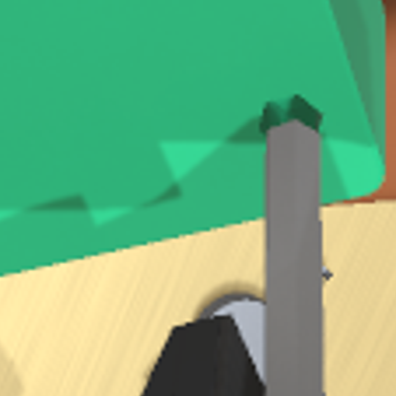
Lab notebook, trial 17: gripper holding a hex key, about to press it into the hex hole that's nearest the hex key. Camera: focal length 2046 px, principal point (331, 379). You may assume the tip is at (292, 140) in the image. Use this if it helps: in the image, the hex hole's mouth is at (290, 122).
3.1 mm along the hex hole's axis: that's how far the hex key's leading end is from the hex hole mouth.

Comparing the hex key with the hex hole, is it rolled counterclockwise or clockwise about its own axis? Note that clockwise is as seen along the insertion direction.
counterclockwise
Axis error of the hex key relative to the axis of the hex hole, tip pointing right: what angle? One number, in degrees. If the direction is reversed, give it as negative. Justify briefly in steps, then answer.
Tip at (292, 140)
30 mm back along its center line: (293, 376)
If it were straight, that would be at (279, 348)
The difference has a component of 16.1 px right
At about 12.12 px/mm, that's 16.1 / 12.12 = 1.3 mm
Its back end leans asin(1.3 / 30) = 2° that way, so its tip points left
Answer: -2
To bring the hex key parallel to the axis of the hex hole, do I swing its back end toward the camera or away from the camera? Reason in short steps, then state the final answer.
If it were straight, the hex key would be seen about 34° from end-on
It's seen about 40° from end-on
Its back end leans 40 - 34 = 6° away from the camera, so its tip points toward the camera
Answer: toward
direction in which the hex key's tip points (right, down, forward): [-0.02, -0.73, 0.68]
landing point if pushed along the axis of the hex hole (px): (293, 121)
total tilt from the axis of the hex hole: 7°
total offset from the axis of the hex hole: 0.3 mm
